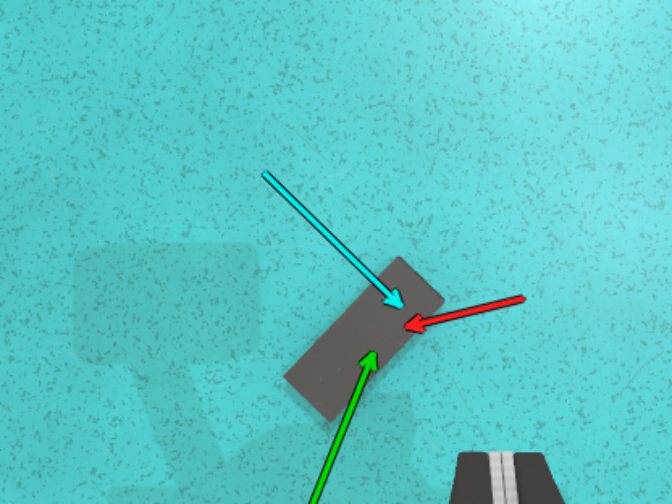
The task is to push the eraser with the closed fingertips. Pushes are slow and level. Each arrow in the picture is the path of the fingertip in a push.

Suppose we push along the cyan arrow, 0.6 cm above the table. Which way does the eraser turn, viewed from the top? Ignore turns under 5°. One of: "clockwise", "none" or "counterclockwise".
clockwise
